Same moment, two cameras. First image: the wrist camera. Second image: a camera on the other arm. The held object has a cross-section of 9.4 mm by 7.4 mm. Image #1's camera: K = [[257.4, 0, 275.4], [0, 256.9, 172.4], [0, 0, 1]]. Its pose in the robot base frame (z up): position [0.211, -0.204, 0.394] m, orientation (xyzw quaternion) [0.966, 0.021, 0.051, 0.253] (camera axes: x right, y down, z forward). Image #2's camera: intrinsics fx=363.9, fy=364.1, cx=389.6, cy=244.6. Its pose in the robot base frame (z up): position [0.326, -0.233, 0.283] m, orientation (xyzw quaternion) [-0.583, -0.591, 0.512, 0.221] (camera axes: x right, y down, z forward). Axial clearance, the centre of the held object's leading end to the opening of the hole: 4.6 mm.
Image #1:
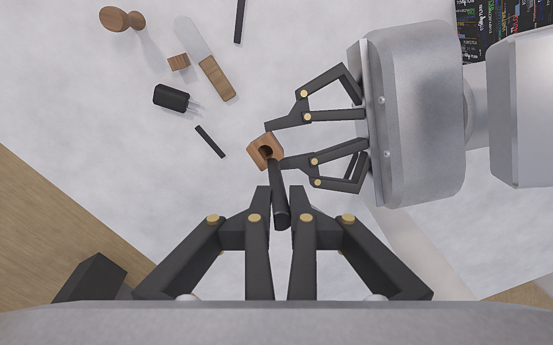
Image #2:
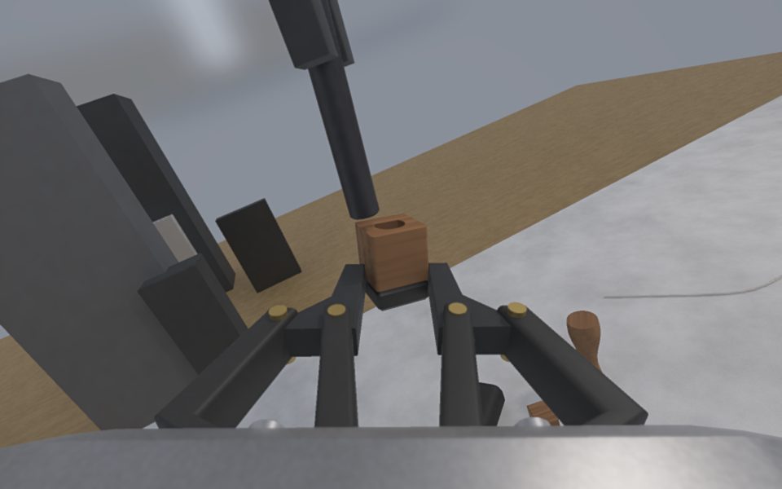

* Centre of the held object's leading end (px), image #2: (365, 214)
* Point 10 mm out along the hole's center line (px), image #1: (264, 155)
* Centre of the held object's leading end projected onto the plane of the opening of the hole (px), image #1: (271, 162)
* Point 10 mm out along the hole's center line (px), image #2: (387, 193)
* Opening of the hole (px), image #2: (389, 224)
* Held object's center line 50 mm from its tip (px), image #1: (277, 204)
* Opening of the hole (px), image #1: (265, 152)
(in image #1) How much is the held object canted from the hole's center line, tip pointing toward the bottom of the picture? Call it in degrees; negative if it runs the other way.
-8
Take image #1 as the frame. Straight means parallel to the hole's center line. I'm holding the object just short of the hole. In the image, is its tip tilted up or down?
Up
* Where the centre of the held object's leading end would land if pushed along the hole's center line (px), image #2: (366, 228)
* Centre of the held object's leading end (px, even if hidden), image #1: (271, 164)
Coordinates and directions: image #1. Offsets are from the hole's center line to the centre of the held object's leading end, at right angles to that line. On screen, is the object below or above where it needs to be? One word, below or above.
below
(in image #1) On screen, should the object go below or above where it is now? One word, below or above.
above
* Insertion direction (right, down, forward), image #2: [0.07, 0.93, 0.35]
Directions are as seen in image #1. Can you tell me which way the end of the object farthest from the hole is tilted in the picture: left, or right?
Right
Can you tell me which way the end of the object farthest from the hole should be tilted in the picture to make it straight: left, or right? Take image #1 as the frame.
Left
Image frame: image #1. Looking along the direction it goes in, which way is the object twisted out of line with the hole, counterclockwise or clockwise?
It's twisted 29° clockwise out of line.
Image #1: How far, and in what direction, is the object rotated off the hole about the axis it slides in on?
29 degrees clockwise
